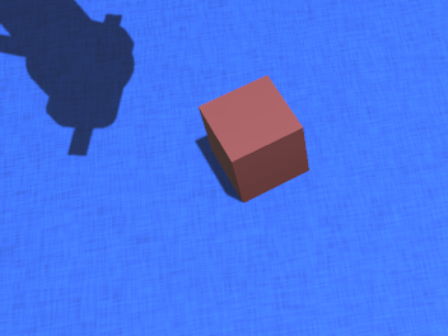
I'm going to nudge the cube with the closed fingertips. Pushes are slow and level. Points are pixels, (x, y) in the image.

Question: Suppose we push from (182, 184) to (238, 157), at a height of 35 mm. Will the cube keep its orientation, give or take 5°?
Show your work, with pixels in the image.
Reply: In the image, it goes mostly right.
The center of mass is at (255, 139). Projected to the push's height, it's at (253, 130).
The push's line passes below the center of mass.
Pushing right, below the center of mass, turns it counterclockwise.
Answer: No.
